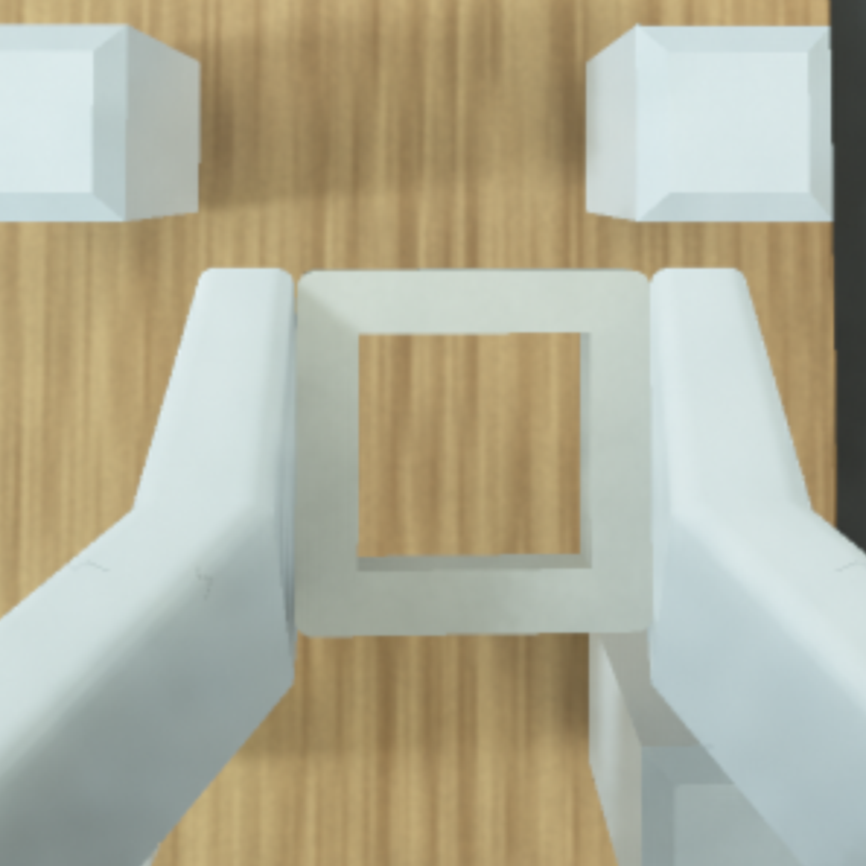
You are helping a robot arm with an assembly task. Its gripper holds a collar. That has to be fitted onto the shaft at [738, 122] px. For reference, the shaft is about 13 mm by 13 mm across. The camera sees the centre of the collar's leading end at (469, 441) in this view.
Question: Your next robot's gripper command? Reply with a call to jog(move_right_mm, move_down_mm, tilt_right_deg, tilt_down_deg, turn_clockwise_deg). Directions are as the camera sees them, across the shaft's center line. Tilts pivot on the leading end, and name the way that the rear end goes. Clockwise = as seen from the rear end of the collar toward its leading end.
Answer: jog(17.8, -19.7, -3, 1, 0)

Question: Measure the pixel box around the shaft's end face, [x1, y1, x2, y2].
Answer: [668, 51, 809, 192]

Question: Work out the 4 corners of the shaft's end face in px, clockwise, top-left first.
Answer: (668, 51), (807, 52), (809, 192), (669, 192)

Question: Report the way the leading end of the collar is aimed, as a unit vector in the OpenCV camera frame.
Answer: [-0.07, 0.10, 0.99]

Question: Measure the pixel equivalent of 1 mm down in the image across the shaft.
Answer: 15.3

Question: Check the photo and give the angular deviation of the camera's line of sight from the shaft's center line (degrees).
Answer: 9.5

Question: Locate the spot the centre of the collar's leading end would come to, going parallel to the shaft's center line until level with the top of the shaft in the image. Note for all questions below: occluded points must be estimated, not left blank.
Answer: (467, 426)
